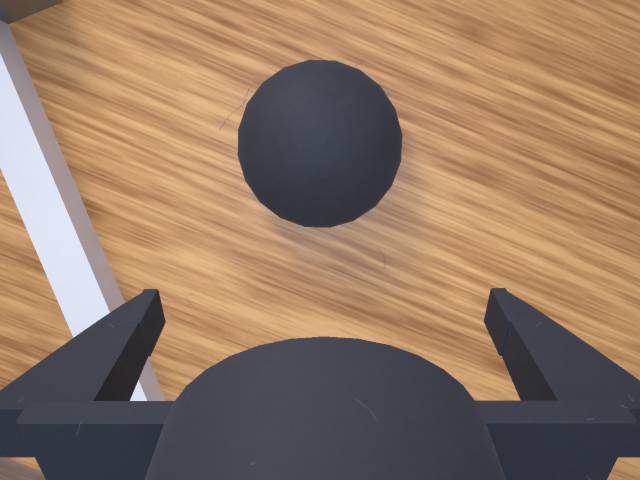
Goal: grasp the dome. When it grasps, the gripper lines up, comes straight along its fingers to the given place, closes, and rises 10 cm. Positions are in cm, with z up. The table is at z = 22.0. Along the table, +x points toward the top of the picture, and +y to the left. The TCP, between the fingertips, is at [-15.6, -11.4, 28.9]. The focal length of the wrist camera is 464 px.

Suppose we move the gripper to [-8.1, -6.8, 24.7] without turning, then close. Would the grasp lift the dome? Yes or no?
No

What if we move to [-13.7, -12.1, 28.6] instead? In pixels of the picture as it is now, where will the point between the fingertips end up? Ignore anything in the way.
[344, 244]

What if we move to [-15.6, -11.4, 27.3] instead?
[325, 295]

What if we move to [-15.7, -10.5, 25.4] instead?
[301, 288]

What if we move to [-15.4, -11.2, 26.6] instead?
[318, 284]

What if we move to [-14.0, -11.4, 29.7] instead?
[324, 257]

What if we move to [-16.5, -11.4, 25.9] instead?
[324, 309]

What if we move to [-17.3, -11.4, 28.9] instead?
[324, 355]

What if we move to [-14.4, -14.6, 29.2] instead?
[426, 269]
